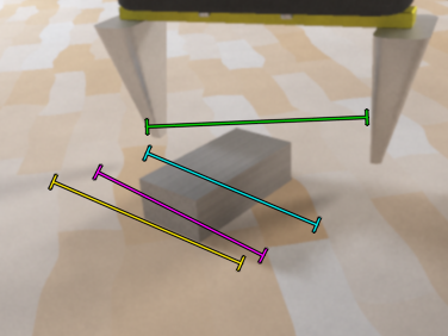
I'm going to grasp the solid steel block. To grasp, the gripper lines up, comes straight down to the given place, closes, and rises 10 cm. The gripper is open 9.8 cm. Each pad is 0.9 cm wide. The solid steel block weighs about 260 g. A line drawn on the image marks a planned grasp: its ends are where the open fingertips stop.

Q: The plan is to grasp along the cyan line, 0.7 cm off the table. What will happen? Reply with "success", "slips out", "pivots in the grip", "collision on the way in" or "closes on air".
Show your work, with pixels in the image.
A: Open fingertips: (147, 153) and (316, 224)
Way in: clear.
The fingers overlap it by 1.1 cm from their tips.
Width at the pads: 3.0 cm
Once gripped, the pads press on it about 5° from head-on.
Weight: about 260 g
Center of mass: (219, 179), 0.1 cm horizontally from the middle of where it's gripped
The pads can hold that.
Answer: success
